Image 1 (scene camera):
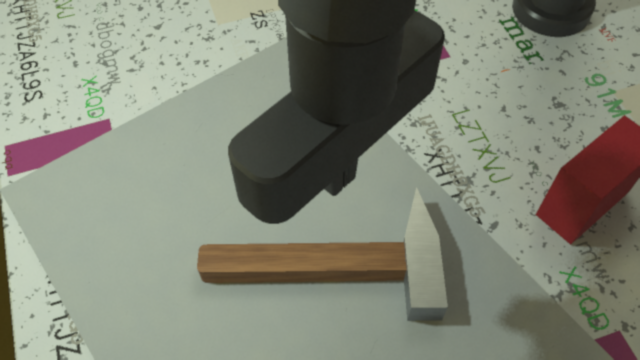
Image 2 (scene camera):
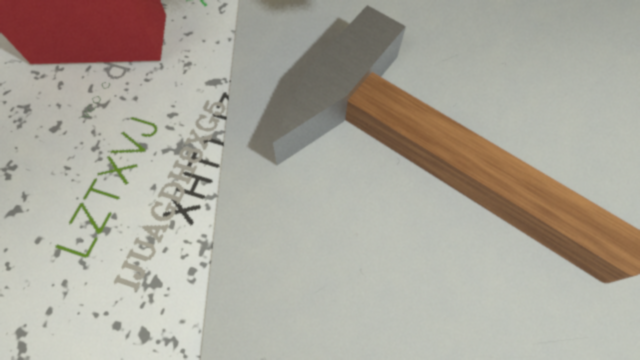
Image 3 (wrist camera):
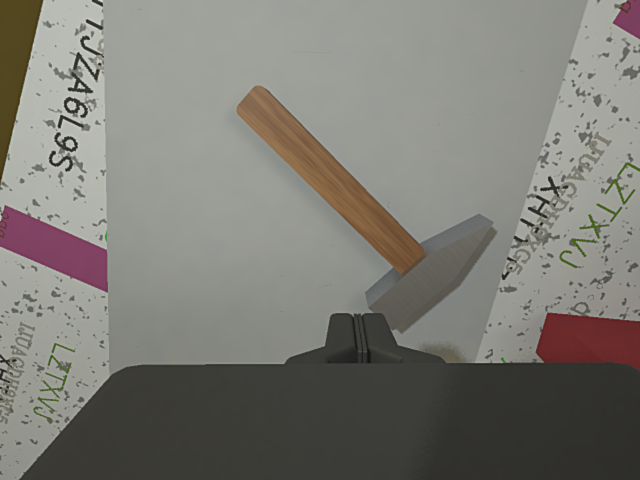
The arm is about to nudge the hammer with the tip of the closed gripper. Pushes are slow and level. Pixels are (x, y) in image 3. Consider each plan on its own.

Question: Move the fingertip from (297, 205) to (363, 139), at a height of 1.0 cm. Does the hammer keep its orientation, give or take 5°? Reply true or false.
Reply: false

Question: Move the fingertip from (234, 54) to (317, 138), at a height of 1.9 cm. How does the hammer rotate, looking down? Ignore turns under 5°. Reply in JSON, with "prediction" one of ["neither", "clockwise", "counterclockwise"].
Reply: {"prediction": "neither"}

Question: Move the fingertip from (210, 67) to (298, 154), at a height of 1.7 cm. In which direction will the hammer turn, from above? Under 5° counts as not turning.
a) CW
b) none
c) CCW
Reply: b

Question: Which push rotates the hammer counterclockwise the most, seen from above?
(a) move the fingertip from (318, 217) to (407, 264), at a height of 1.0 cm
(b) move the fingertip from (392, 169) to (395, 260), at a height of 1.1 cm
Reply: (b)
